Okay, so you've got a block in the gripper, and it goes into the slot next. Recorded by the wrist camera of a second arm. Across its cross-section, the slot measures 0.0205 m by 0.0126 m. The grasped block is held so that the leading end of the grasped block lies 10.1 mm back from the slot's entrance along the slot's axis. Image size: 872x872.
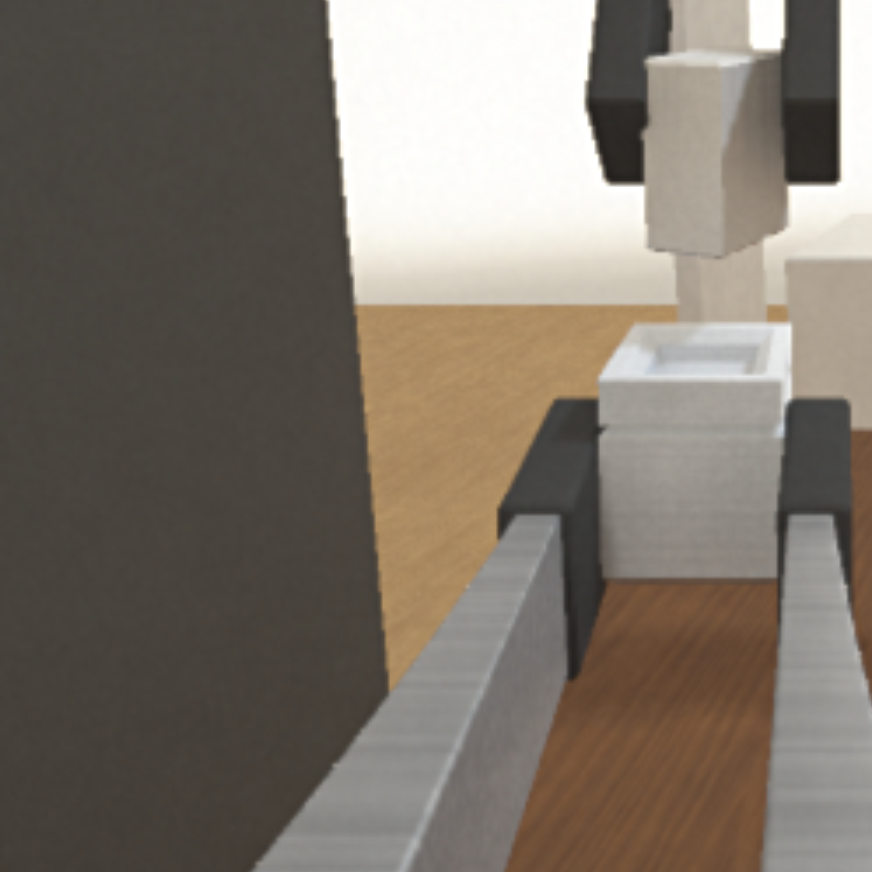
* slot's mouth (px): (702, 349)
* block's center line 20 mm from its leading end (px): (718, 89)
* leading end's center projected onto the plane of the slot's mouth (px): (721, 315)
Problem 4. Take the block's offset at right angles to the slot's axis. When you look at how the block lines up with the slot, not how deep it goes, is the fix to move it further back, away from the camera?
No
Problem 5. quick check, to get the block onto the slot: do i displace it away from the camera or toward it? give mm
toward the camera, 19 mm
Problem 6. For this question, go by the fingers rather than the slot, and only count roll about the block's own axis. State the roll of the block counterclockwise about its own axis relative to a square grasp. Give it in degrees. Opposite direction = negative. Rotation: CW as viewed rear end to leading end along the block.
-24.0
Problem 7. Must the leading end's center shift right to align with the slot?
no
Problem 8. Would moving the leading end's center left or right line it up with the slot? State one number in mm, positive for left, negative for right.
+2
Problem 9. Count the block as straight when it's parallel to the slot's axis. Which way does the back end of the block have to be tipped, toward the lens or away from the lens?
Away from the lens
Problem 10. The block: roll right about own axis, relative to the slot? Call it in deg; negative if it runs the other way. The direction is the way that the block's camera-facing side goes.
-24.0
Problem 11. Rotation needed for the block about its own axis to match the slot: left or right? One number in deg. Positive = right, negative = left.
+24.0
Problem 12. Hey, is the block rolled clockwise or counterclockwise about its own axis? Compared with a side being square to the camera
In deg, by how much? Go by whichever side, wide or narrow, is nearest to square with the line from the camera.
clockwise, 28.8 degrees
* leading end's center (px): (720, 240)
